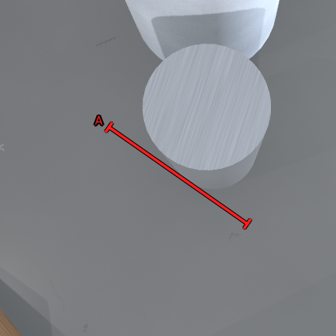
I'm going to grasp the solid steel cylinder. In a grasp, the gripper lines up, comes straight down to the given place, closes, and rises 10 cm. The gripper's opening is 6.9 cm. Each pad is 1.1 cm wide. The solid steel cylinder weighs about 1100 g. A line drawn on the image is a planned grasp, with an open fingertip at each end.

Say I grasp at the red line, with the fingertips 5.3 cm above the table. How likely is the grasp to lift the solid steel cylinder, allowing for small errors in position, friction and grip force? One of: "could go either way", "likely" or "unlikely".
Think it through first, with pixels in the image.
Open fingertips: (109, 127) and (247, 223)
Way in: clear.
The fingers overlap it by 3.9 cm from their tips.
They meet a corner or a slope.
That's too steep for friction to hold.
Answer: unlikely
